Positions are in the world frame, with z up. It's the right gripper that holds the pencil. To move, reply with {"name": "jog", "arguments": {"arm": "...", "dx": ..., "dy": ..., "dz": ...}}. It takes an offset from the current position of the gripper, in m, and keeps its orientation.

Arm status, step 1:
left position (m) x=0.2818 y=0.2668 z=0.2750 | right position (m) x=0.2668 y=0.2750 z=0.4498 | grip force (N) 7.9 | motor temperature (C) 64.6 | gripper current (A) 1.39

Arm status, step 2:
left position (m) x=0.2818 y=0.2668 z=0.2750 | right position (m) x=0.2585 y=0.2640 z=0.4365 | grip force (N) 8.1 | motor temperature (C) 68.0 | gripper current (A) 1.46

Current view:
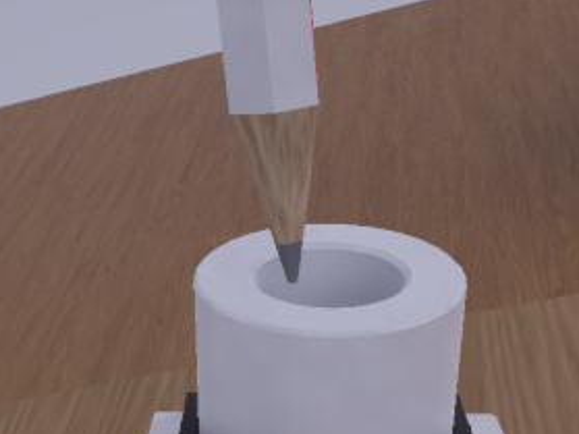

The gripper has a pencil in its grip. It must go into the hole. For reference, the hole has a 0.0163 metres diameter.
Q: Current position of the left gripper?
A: x=0.2818 y=0.2668 z=0.2750
